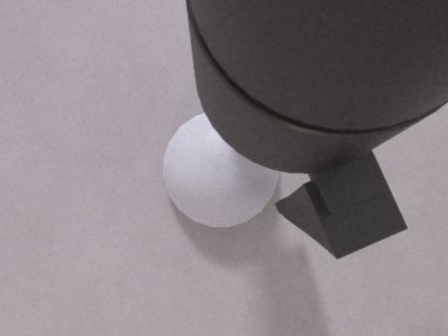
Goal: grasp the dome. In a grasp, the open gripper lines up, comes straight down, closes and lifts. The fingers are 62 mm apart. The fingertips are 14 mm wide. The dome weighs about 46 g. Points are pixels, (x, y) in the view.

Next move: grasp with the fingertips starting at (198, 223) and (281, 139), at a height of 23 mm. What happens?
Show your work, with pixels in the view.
Way in: clear.
The fingers overlap it by 9 mm from their tips.
They meet a corner or a slope.
That's too steep for friction to hold.
Answer: It slips out of the fingers as they lift.
